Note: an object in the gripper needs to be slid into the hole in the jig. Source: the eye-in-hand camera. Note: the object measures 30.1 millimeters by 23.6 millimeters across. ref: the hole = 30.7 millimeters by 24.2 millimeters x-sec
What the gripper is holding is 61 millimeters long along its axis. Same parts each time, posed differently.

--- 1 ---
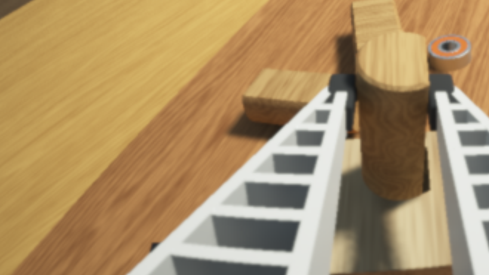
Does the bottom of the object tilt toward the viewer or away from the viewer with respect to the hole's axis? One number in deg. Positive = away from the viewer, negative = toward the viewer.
7
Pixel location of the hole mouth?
[407, 170]

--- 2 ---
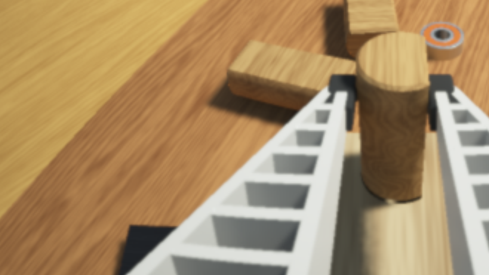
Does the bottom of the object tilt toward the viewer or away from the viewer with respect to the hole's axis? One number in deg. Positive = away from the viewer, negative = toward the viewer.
0
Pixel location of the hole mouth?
[399, 173]

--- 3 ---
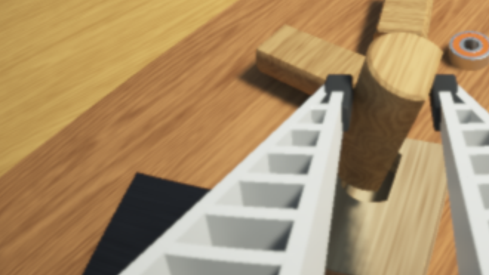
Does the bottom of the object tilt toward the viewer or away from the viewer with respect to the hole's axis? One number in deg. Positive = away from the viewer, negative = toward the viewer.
5
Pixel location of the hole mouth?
[375, 173]

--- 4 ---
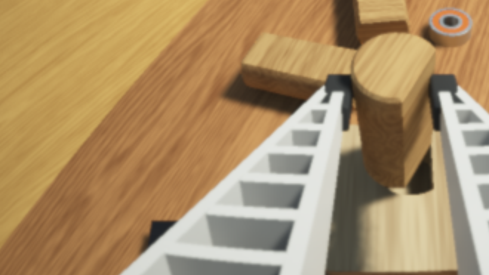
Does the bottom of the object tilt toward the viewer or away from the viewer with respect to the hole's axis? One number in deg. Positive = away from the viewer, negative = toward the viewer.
6
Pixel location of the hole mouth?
[411, 164]

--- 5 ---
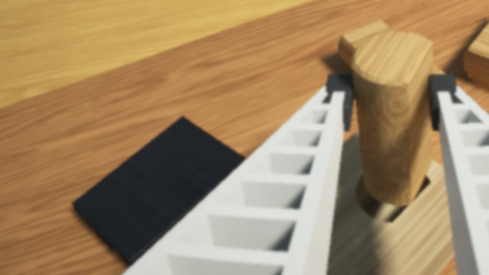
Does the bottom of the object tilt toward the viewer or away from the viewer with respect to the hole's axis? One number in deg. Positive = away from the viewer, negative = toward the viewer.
-5
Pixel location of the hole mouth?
[394, 191]

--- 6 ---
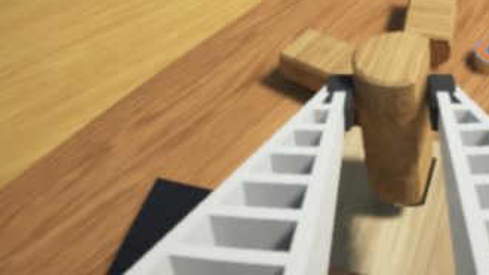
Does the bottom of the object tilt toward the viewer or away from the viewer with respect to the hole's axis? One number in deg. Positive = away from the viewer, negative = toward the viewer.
-4
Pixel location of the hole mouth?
[410, 177]

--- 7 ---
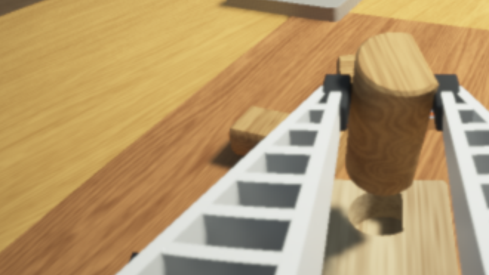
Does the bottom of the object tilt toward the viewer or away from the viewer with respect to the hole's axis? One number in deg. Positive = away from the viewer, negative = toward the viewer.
17
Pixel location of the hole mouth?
[382, 212]

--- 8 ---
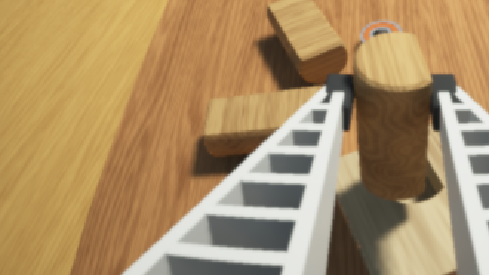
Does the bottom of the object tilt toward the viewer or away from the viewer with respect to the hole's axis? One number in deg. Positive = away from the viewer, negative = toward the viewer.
-2
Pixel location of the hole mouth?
[413, 173]
